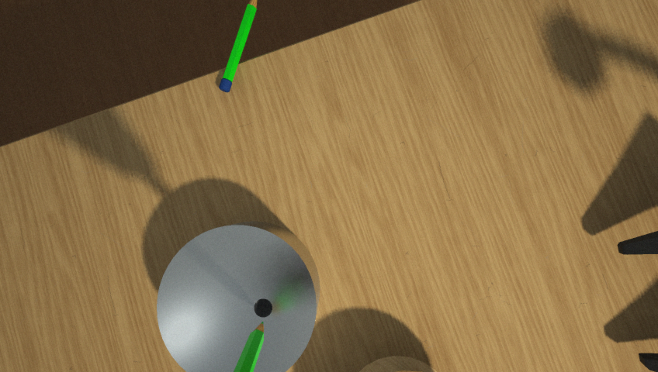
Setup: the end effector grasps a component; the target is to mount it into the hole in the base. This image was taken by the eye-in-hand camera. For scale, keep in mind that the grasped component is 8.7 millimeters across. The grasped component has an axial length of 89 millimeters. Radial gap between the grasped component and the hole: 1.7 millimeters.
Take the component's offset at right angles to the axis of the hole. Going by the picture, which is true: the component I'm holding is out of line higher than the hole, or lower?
lower

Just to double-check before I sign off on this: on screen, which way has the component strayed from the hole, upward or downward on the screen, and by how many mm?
Downward, 5.8 mm

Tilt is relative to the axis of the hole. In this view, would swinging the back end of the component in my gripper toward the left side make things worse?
No

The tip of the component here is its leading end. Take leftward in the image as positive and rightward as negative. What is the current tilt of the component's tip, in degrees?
3°

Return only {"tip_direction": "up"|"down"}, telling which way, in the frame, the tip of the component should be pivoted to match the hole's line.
{"tip_direction": "down"}

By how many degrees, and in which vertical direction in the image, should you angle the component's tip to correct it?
6° down

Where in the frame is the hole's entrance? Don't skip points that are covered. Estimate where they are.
[263, 308]

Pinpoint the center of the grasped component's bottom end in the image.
[262, 322]

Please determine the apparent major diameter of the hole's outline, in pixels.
19 px

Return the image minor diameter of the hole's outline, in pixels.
18 px

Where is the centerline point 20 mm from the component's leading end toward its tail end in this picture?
[255, 340]

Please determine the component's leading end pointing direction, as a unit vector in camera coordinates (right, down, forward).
[-0.03, -0.05, 1.00]

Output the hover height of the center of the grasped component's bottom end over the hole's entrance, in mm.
8.0 mm

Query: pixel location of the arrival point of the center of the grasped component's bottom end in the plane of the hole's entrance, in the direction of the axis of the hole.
[265, 317]

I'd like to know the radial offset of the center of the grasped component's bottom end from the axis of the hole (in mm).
6.1 mm
